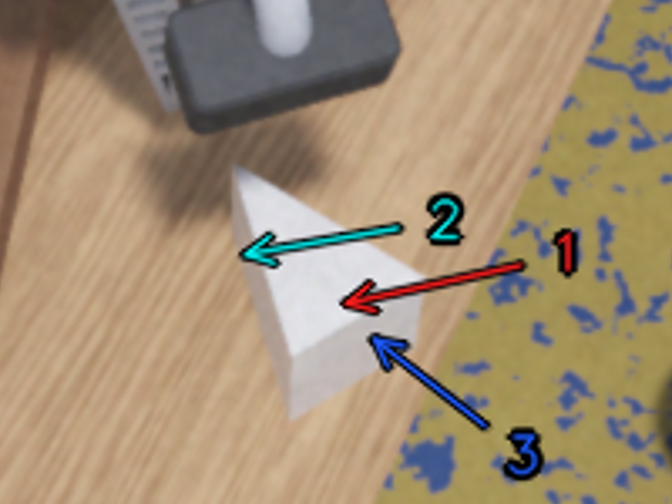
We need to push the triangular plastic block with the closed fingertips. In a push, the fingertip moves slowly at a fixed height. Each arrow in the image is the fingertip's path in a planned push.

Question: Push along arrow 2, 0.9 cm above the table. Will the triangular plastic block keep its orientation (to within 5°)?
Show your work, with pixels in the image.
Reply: The push goes from (398, 228) to (246, 254).
In the image, it goes mostly left.
The center of mass is at (313, 298). Projected to the push's height, it's at (312, 317).
The push's line passes above the center of mass.
Pushing left, above the center of mass, turns it counterclockwise.
Answer: No.
